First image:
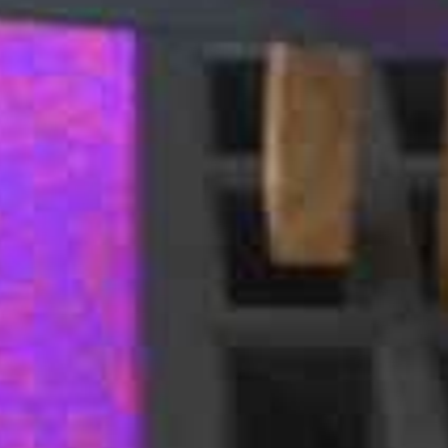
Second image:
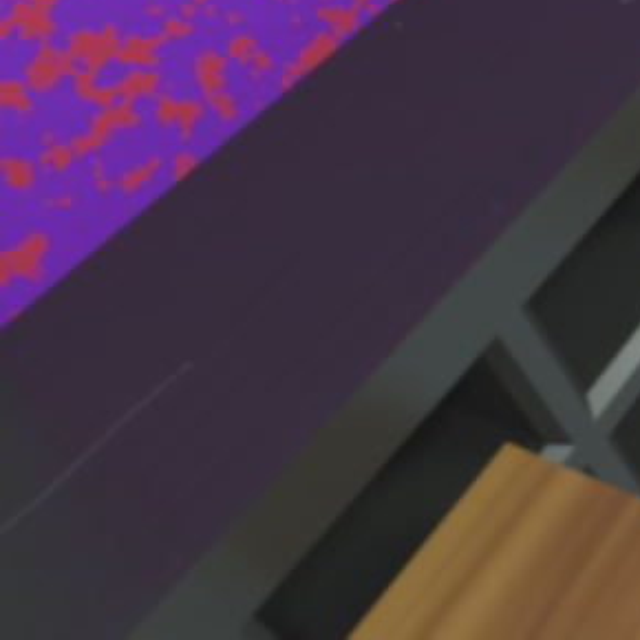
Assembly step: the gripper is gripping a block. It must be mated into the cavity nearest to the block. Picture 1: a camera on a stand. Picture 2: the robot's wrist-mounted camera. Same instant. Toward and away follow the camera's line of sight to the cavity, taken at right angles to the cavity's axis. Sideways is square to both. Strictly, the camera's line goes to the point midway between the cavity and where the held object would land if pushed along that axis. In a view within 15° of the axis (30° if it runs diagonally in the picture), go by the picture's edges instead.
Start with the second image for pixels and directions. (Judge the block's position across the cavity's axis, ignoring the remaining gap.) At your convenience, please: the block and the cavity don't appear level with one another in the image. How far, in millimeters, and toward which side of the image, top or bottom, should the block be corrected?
Toward the top, 1.6 mm

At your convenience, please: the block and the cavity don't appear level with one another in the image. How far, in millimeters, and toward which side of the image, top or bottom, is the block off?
Toward the bottom, 1.6 mm

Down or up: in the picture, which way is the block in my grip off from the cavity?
down
